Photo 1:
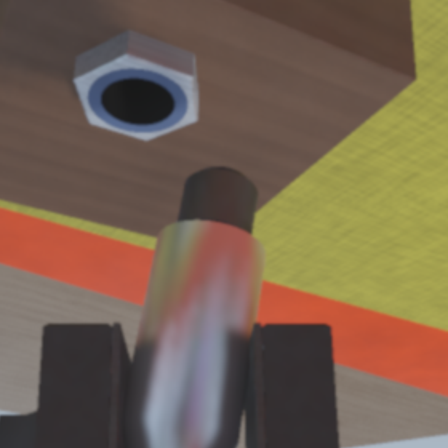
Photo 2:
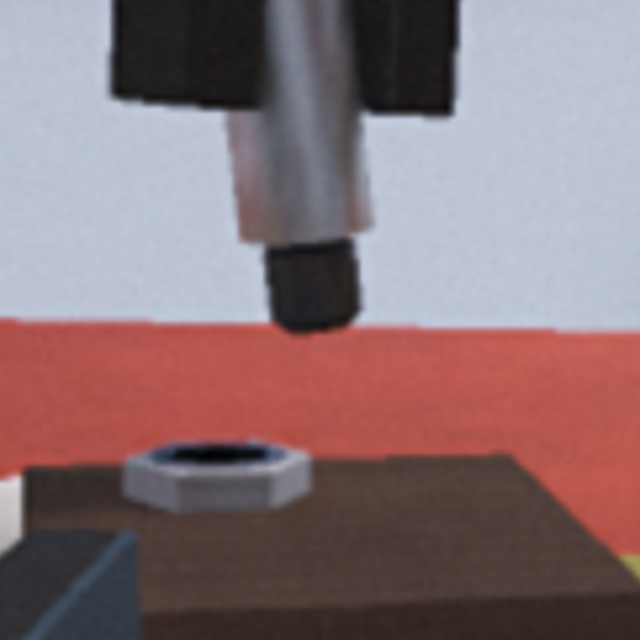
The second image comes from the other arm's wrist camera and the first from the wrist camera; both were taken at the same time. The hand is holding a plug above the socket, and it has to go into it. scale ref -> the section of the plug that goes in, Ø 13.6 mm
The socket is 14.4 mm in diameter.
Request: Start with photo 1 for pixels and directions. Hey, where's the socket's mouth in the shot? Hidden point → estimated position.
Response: [138, 102]
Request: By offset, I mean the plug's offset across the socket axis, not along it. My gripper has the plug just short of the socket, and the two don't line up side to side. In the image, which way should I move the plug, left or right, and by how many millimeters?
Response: Left, 16.6 mm
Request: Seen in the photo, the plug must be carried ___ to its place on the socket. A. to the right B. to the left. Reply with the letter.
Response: B
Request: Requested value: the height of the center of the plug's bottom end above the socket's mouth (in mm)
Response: 16.9 mm
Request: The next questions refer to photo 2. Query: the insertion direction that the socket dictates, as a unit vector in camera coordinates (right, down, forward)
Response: [-0.03, 0.99, 0.11]
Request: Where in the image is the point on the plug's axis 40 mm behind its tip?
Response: [286, 53]
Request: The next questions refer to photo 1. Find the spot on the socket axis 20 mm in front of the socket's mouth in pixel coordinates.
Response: [131, 194]
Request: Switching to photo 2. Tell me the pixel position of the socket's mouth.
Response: [218, 455]
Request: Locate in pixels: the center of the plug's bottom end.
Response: [318, 327]
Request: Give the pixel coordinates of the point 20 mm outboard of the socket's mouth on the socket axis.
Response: [219, 314]
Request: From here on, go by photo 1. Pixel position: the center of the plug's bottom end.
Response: [222, 181]
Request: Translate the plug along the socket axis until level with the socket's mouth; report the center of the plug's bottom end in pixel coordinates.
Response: [224, 103]
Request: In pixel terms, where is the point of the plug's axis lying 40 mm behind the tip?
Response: [186, 389]
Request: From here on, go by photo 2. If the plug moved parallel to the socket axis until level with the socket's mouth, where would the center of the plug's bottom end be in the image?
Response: [317, 442]
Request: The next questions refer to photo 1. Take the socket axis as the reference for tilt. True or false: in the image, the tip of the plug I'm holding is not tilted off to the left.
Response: True
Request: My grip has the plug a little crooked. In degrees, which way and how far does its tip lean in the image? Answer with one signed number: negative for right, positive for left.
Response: -7°
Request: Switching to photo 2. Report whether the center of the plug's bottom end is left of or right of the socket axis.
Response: right
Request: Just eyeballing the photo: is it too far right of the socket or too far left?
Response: It's too far right.
